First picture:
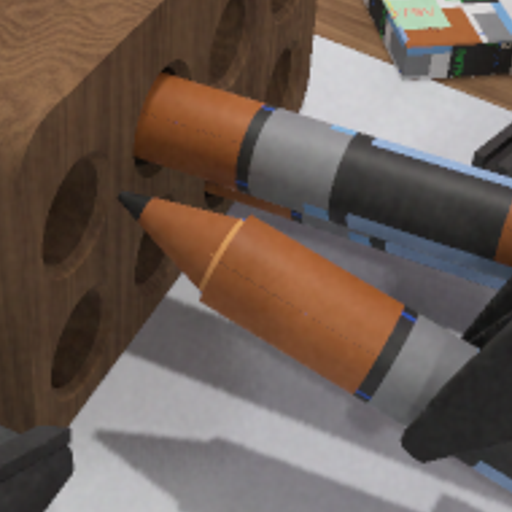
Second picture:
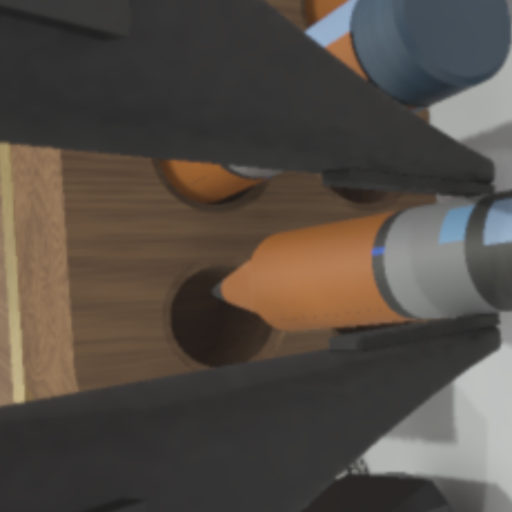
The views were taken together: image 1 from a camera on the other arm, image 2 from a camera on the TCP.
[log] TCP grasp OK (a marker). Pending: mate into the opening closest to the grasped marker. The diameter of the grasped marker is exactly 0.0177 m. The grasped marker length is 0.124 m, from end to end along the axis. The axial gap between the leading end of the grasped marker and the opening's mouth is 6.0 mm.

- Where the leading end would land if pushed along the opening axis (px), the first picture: (91, 184)
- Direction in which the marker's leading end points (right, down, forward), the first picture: [-0.85, -0.50, 0.19]
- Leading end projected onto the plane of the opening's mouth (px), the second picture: (206, 294)
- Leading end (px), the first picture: (120, 194)
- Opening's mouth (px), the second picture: (227, 315)
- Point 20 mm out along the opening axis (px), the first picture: (177, 250)
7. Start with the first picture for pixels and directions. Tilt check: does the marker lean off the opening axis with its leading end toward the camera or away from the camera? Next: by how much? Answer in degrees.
11 deg toward
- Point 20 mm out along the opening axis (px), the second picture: (264, 310)
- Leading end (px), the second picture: (216, 291)
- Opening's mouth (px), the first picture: (78, 214)
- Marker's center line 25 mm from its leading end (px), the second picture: (301, 280)
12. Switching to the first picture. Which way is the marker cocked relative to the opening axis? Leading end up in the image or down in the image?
Up
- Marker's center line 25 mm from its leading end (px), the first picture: (240, 267)
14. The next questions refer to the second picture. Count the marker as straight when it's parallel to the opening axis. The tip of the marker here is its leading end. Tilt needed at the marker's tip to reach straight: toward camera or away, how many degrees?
Away, 16°
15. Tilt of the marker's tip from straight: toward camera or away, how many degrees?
Toward, 16°
